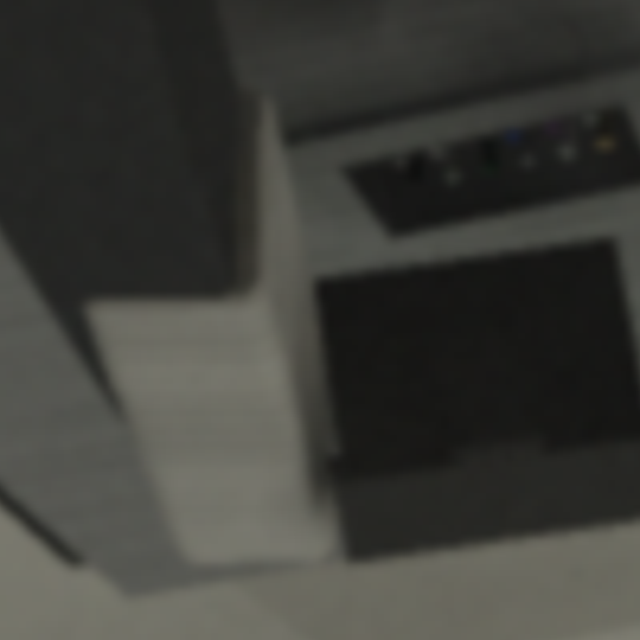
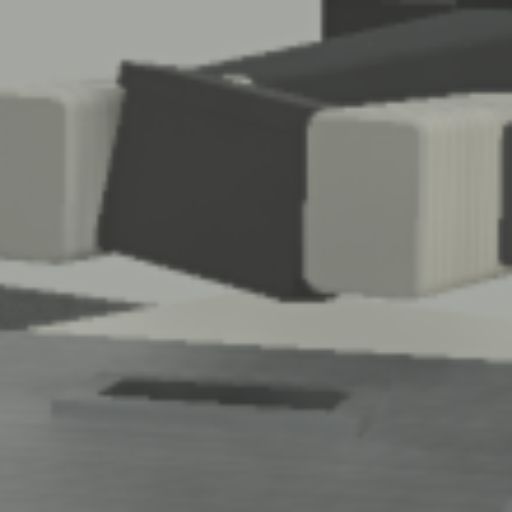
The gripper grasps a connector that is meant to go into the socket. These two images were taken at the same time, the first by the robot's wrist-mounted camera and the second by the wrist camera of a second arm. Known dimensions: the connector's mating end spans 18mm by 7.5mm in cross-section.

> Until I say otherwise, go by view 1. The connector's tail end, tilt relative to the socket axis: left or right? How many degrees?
8.1° right
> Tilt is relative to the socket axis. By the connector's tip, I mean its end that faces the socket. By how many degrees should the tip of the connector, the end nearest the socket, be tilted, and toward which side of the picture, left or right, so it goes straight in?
8.1° to the right
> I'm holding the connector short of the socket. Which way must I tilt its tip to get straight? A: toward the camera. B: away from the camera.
A
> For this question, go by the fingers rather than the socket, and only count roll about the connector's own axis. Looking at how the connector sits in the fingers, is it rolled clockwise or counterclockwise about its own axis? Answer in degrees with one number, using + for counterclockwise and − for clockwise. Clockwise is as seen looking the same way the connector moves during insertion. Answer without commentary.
0.4
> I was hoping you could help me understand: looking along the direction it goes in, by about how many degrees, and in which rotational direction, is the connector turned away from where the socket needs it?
17.9° clockwise
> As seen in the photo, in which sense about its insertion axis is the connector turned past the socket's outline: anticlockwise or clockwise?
clockwise
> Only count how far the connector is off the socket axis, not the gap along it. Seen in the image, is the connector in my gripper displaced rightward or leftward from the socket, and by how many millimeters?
Leftward, 2 mm
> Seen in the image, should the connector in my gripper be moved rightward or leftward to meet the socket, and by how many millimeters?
Rightward, 2 mm
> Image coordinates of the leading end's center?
(468, 295)
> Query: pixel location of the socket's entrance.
(501, 174)
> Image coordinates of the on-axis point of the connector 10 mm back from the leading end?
(493, 435)
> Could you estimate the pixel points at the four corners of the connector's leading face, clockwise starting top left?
(310, 274), (614, 231), (619, 315), (328, 356)
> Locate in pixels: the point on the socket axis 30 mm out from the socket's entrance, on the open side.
(505, 625)
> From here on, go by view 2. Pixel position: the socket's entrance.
(225, 394)
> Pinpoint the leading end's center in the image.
(214, 274)
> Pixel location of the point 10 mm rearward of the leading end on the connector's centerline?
(240, 148)
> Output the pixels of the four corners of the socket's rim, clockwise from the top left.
(95, 395), (123, 378), (352, 392), (332, 411)
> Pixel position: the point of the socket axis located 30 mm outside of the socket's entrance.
(238, 2)
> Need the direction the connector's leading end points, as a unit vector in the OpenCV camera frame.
[-0.21, 0.98, 0.03]
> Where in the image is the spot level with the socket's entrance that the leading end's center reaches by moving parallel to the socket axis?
(210, 389)
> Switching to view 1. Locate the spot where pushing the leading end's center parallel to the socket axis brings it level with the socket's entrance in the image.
(468, 164)
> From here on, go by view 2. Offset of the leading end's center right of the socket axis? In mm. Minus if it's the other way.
-1
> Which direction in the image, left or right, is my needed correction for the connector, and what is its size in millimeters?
Right, 1 mm
